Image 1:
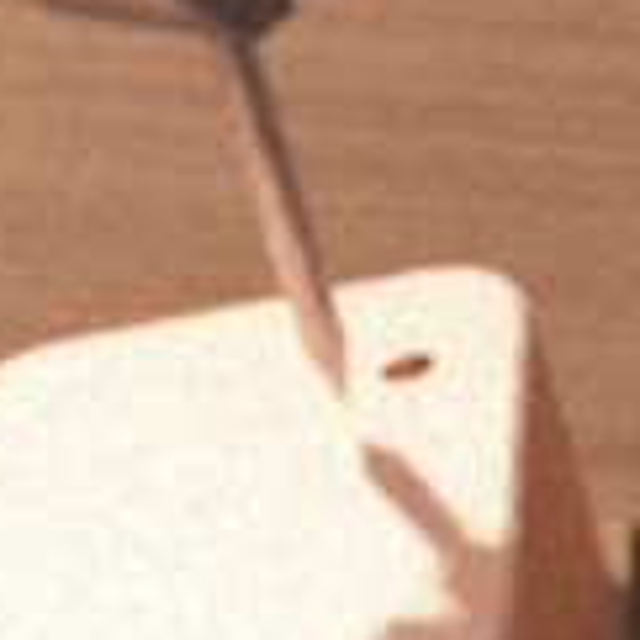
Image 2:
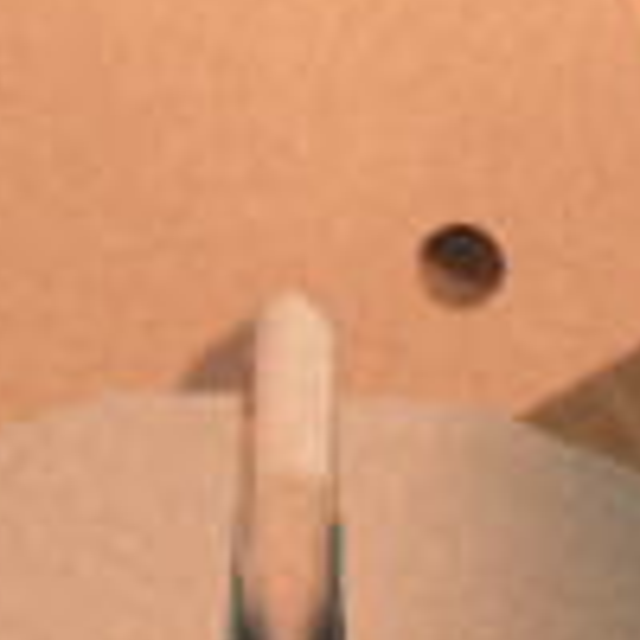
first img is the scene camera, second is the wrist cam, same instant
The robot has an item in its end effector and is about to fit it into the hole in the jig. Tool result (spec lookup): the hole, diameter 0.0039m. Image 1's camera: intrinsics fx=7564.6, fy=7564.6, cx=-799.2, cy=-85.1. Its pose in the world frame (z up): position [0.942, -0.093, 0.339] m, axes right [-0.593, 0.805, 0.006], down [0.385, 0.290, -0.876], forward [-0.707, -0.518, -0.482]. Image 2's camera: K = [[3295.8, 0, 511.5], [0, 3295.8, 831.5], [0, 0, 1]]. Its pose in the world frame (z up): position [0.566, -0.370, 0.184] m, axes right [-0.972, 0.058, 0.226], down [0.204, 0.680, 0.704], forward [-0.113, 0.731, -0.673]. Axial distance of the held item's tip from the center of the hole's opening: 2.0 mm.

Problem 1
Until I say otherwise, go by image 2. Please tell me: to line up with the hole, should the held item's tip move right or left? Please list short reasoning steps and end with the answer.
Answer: Tip at (291, 295), hole at (459, 267)
Gap along the axis ≈ 2.0 mm
Pushed straight in, it lands at (292, 280)
Its miss has a component of 168.0 px left
Scale that way ≈ 22.98 px/mm
Offset = 168.0 / 22.98 = 7.3 mm
Final answer: right
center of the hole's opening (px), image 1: (407, 368)
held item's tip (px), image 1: (344, 404)
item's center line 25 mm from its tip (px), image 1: (243, 84)
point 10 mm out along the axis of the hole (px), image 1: (368, 242)
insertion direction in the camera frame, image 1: [0.32, 0.86, 0.40]
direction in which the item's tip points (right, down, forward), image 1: [0.32, 0.86, 0.40]
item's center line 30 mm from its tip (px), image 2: (286, 591)
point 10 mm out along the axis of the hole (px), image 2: (468, 350)
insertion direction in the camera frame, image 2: [-0.05, -0.49, 0.87]
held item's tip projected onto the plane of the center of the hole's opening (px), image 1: (352, 428)
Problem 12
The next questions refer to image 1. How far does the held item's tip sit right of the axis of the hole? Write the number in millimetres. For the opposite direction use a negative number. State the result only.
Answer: -4.7
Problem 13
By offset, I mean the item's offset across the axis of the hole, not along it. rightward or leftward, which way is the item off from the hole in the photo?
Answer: leftward
